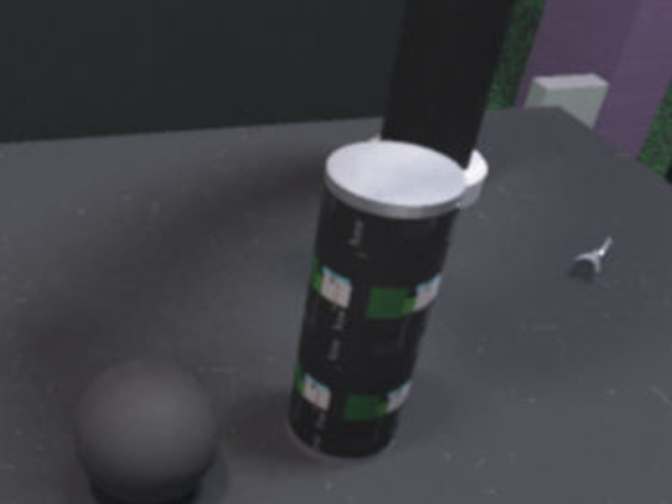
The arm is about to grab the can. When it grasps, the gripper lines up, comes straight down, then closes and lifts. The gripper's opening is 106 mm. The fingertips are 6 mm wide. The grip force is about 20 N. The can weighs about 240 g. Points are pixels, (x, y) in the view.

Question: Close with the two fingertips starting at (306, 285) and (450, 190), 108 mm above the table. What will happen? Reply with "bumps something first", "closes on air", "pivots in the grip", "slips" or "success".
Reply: success
